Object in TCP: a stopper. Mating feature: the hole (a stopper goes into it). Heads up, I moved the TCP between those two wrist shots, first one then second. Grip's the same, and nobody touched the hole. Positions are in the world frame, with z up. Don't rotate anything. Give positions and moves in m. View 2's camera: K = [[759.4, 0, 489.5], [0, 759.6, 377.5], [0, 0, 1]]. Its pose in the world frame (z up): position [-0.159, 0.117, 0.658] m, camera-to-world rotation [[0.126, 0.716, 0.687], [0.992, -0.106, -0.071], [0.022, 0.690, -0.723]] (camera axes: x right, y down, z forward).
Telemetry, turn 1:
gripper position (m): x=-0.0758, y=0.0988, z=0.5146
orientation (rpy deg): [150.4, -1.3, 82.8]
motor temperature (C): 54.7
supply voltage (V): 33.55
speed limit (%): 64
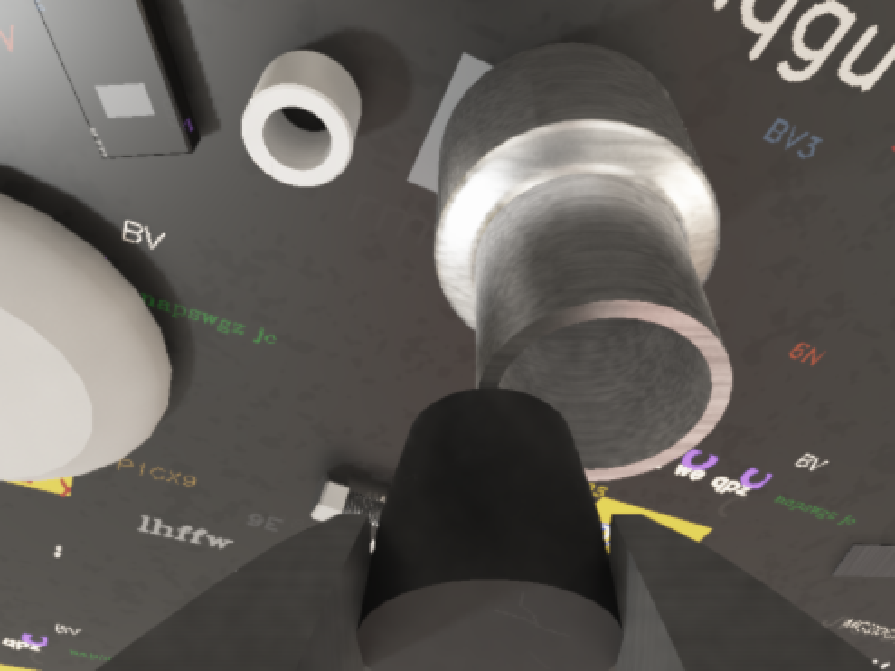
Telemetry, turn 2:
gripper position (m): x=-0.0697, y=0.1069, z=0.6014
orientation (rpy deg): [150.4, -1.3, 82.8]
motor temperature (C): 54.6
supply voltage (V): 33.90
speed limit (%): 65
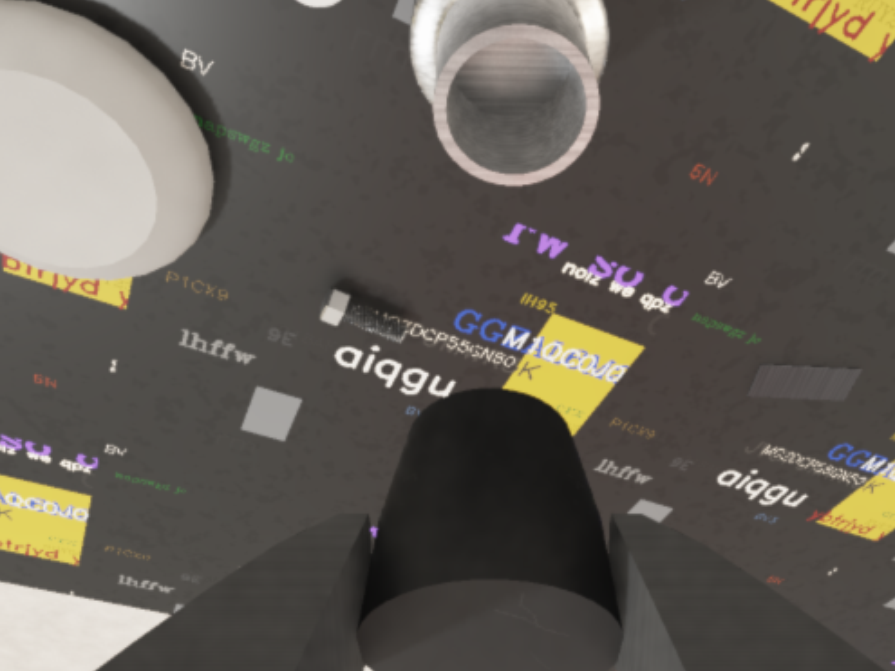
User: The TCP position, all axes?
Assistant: x=-0.0697, y=0.1069, z=0.6014
